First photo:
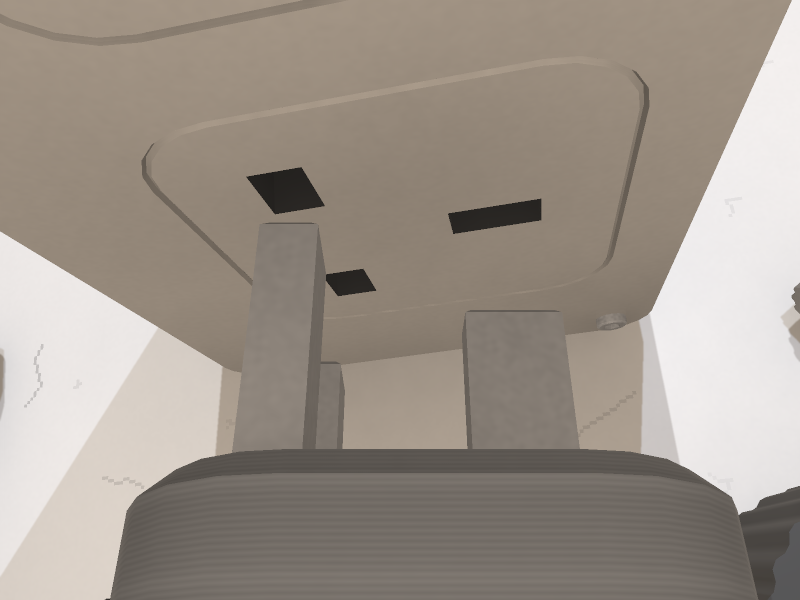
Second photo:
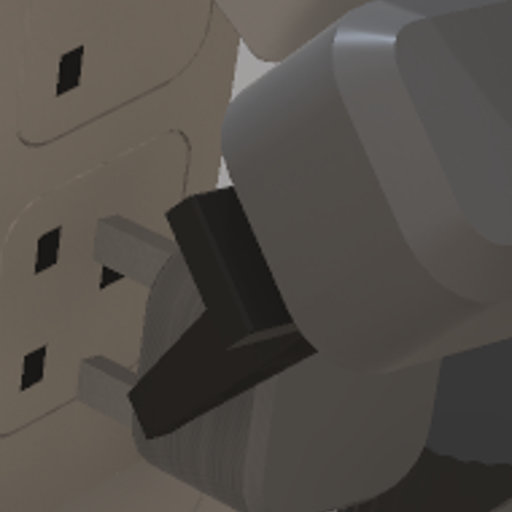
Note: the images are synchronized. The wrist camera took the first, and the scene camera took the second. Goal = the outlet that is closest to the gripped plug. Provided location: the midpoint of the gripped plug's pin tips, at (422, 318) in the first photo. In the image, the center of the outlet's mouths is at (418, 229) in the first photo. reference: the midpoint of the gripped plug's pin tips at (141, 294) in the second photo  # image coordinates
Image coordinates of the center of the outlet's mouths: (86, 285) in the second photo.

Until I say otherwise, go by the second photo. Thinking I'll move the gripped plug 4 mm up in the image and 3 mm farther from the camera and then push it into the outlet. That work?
Not yet. That move goes the wrong way. Tilt the gripped plug's tail end 6 degrees down in the image and 10 degrees farther from the camera, pivoting on its leading end. Twist it 11 degrees counterclockwise, as seen from its tail end. Shift the gripped plug 4 mm down in the image and 3 mm farther from the camera. Then guide it straight in.
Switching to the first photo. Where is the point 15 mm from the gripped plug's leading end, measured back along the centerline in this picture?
(425, 493)
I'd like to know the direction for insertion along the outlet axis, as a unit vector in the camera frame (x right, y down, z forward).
[-0.09, -0.93, 0.35]
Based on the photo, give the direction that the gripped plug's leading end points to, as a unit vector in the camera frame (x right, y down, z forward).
[0.00, -0.86, 0.51]
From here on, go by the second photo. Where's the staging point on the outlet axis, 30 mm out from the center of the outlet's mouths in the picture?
(232, 385)
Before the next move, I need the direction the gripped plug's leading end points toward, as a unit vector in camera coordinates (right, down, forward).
[-0.59, -0.40, 0.70]
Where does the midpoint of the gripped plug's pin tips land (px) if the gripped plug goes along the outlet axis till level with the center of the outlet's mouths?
(89, 259)
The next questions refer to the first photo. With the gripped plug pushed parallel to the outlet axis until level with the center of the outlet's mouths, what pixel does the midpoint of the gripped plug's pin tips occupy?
(410, 206)
